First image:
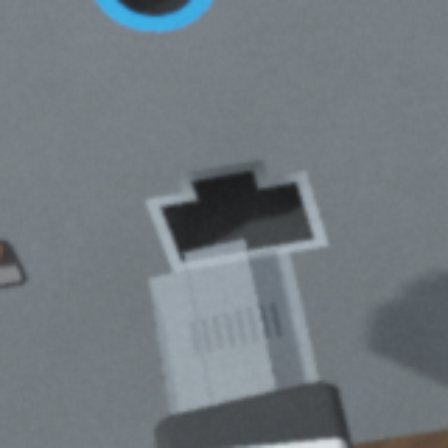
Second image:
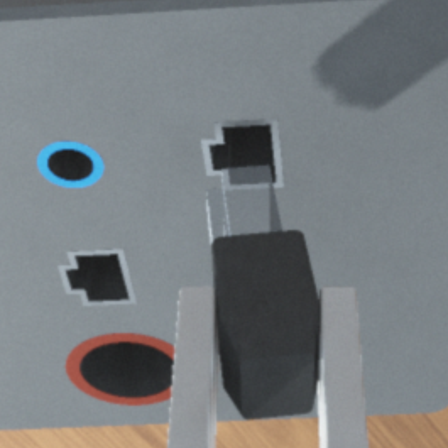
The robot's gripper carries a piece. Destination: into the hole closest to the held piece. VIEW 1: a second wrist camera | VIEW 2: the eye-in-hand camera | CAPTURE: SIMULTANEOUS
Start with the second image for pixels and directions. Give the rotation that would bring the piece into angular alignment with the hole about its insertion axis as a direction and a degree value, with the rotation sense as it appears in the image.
anticlockwise 4 deg
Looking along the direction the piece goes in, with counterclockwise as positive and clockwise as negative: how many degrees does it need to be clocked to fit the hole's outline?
4°
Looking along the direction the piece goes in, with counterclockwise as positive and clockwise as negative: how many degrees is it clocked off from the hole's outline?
-4°
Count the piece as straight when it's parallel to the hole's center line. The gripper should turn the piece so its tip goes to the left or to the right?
So the tip goes to the right.
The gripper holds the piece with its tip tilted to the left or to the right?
The tip is tilted to the left.
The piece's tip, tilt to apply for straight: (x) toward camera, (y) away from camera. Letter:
x
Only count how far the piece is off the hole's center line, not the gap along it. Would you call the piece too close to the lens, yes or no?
No
